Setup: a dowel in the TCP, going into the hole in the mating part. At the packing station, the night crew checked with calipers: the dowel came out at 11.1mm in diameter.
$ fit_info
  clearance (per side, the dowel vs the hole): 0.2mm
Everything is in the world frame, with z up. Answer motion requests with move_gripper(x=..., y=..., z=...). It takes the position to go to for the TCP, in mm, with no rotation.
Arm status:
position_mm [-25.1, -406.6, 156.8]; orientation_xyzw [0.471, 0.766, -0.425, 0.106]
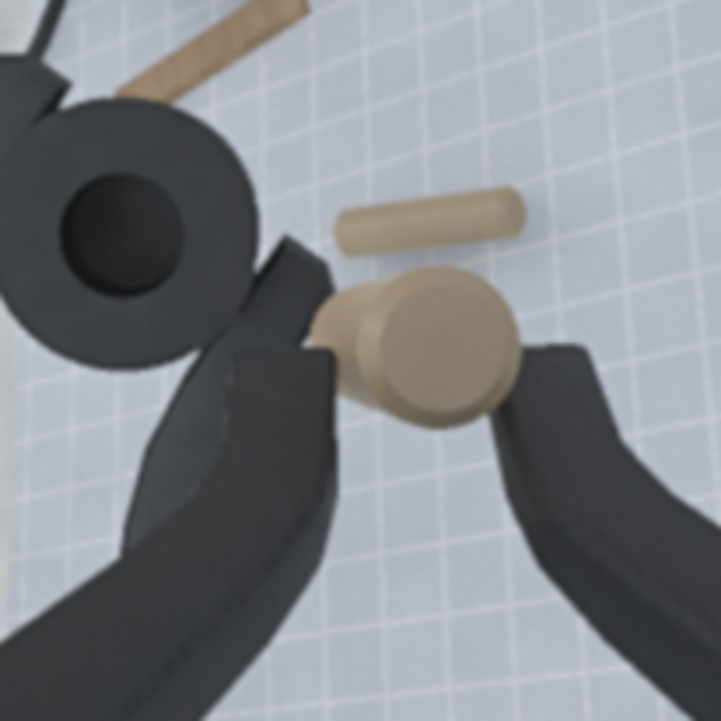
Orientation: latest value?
[0.471, 0.766, -0.425, 0.106]
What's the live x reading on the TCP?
-25.1 mm
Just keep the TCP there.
move_gripper(x=-25.1, y=-406.6, z=156.8)
